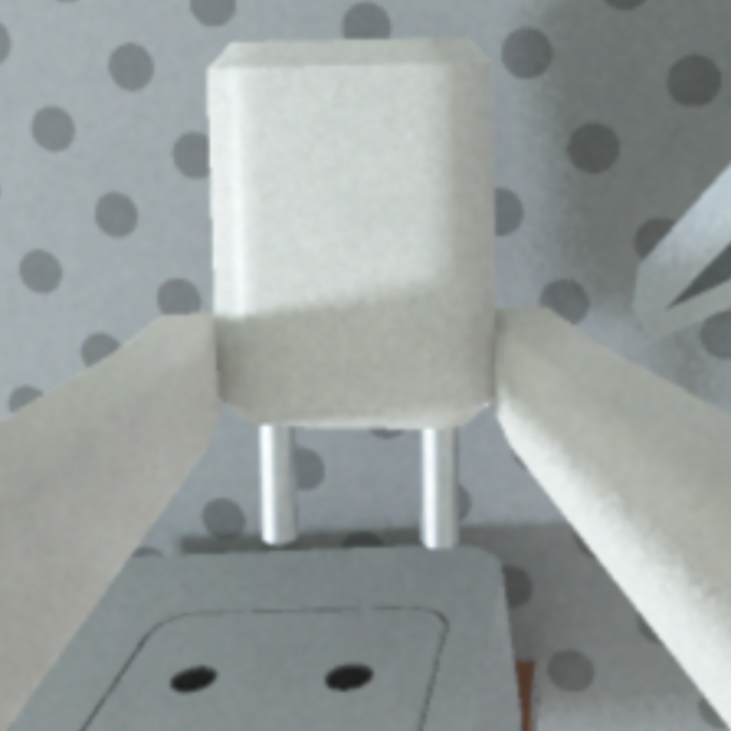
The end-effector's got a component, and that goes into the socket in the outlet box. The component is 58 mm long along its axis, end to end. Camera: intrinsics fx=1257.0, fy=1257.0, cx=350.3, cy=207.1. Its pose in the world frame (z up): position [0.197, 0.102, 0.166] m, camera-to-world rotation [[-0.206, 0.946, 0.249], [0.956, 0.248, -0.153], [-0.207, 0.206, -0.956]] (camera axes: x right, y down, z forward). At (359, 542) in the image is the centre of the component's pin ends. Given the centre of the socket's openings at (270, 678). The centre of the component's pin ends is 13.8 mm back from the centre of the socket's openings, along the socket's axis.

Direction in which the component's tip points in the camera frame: [0.02, 0.99, 0.11]
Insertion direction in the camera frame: [0.14, 0.97, 0.18]
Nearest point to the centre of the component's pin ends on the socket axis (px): (251, 569)
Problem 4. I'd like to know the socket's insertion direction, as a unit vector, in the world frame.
[0.94, 0.35, 0.00]
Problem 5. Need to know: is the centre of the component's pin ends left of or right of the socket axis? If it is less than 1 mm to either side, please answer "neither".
Right
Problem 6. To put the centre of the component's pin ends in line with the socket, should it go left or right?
Left
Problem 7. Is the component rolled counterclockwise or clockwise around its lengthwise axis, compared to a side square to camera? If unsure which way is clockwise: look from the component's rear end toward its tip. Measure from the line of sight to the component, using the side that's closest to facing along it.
Clockwise
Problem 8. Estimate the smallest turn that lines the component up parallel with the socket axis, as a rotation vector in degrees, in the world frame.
[-2, 5, 6]
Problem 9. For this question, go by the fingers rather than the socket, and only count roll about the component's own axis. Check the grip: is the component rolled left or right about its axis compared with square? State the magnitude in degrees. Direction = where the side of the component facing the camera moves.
Left, 8°
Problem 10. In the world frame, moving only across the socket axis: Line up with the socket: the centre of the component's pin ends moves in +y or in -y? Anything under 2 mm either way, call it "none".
-y
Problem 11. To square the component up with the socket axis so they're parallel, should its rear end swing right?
No
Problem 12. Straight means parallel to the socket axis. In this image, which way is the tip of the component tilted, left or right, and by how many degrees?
Left, 8 degrees
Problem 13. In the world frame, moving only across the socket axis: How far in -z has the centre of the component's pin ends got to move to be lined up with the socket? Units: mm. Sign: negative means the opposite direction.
-5.8
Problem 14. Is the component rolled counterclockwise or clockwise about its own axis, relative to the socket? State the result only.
Counterclockwise
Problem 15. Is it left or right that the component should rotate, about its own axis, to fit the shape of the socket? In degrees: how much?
Left, 4°
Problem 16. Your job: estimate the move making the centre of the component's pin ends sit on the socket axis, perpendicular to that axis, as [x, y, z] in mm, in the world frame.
[4.1, -10.9, 5.8]
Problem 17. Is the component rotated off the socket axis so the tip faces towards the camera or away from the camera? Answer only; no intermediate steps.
Towards
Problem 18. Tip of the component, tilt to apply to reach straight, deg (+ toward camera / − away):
-3°
